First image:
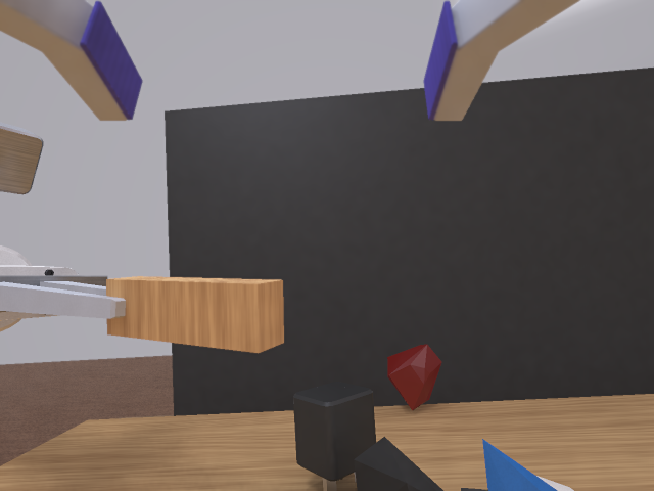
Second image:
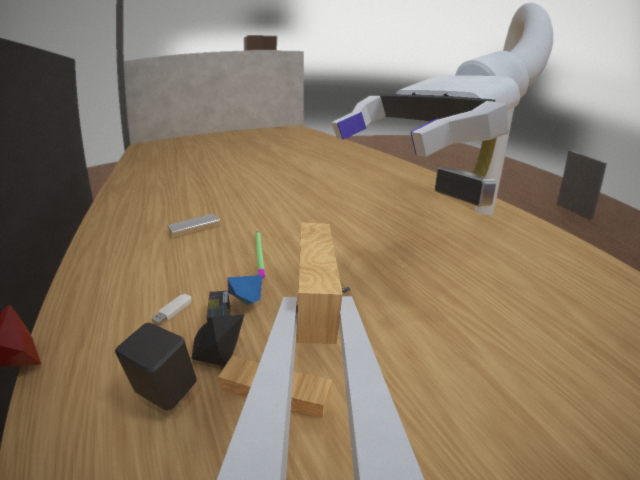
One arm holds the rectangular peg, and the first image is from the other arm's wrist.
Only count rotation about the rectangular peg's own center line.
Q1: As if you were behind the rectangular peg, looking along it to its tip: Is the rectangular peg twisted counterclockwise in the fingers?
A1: no
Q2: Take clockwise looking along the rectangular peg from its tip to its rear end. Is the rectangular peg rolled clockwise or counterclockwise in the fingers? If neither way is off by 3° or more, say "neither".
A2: counterclockwise
